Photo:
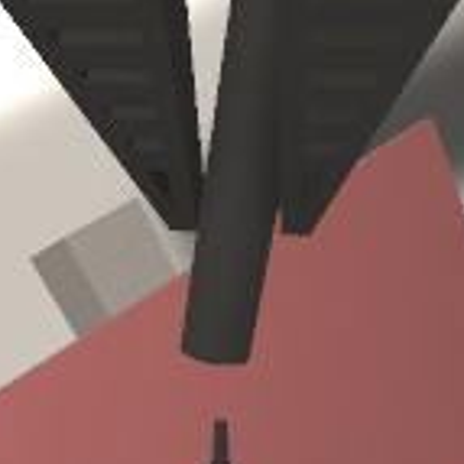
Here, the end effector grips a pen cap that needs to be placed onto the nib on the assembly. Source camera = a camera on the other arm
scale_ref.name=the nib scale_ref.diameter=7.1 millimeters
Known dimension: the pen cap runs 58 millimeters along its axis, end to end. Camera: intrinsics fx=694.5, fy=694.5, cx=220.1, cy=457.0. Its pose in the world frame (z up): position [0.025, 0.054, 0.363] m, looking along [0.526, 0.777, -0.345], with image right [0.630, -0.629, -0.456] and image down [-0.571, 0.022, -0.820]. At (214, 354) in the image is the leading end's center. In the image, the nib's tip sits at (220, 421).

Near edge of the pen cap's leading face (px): (214, 364)
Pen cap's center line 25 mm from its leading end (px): (240, 198)
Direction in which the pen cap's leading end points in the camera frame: [-0.16, 0.89, 0.42]
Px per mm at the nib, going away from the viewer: 1.7
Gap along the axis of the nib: 11.5 mm
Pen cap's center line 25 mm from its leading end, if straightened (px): (214, 195)
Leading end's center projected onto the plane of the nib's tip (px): (214, 419)
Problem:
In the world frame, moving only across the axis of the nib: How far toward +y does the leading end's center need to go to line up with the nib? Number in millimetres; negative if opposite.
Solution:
-1.3
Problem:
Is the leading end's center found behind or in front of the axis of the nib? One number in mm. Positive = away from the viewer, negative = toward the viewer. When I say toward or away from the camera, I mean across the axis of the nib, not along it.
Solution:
0.9
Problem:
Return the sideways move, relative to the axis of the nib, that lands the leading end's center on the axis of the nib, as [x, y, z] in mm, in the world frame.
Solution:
[0.0, -1.3, -0.4]
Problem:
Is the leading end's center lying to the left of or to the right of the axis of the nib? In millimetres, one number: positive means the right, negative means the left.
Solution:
-1.0
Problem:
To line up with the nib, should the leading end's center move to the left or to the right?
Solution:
Right
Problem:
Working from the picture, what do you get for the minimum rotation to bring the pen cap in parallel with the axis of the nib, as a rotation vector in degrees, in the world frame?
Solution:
[-10, -4, 3]
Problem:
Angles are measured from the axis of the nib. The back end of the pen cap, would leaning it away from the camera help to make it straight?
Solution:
Yes
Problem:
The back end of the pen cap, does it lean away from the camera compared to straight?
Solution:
No
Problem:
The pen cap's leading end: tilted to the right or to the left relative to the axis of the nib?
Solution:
Left
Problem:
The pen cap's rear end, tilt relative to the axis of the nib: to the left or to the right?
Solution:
Right
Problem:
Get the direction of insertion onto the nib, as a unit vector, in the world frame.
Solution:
[-0.36, 0.29, -0.89]
